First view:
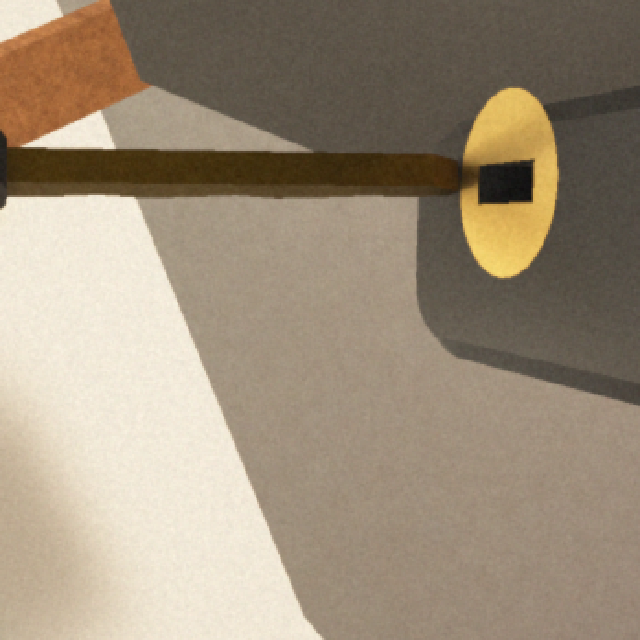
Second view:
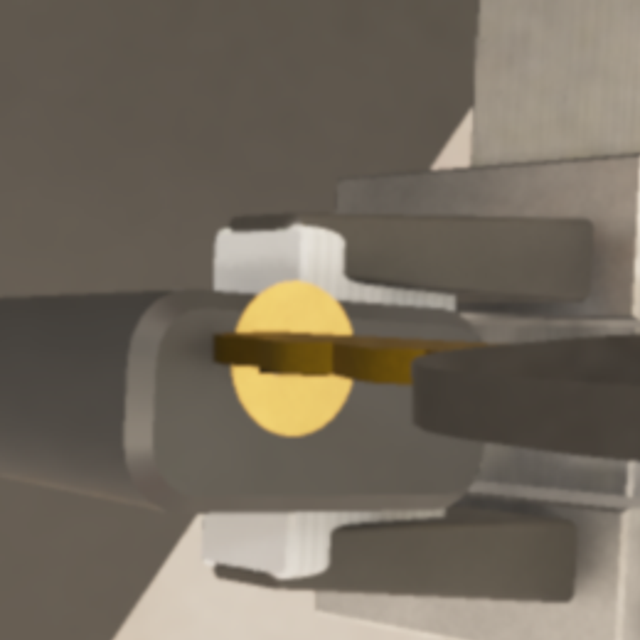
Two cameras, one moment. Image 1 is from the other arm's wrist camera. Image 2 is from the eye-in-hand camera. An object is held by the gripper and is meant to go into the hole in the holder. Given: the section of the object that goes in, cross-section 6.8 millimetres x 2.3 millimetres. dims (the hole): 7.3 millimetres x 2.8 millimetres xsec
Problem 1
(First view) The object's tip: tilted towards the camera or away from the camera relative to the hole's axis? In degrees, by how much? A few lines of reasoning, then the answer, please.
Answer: If it were straight, the object would be seen about 63° from end-on
It's seen about 66° from end-on
Its back end leans 66 - 63 = 3° away from the camera, so its tip points towards the camera
Final answer: 3 degrees towards
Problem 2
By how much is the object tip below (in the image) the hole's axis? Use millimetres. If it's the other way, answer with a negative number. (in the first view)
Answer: -0.1
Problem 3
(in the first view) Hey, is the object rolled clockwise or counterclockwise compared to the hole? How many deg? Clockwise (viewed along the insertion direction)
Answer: 7 degrees counterclockwise
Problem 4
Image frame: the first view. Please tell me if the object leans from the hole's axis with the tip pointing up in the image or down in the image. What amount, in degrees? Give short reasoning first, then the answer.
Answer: Tip at [452, 178]
30 mm back along its center line: [43, 173]
If it were straight, that would be at [45, 158]
The difference has a component of 15.8 px down in the image
At about 14.83 px/mm, that's 15.8 / 14.83 = 1.1 mm
Its back end leans asin(1.1 / 30) = 2° that way, so its tip points up in the image
Final answer: 2 degrees up
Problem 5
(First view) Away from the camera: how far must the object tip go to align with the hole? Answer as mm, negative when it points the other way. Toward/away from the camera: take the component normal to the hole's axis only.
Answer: -7.4
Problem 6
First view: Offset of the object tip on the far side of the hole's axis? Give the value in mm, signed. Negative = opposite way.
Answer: 7.4
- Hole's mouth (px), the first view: [505, 183]
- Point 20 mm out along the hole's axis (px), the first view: [220, 169]
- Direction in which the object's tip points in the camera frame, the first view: [0.97, 0.00, 0.22]
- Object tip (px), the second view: [223, 347]
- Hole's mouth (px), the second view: [294, 358]
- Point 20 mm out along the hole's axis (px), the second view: [473, 363]
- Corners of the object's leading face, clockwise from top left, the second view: [212, 333], [233, 332], [235, 360], [213, 362]
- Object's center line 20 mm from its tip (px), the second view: [385, 360]
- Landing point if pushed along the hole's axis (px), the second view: [222, 347]
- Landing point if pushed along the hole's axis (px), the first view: [455, 178]
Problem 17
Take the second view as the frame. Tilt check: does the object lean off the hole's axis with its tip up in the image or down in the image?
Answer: Up
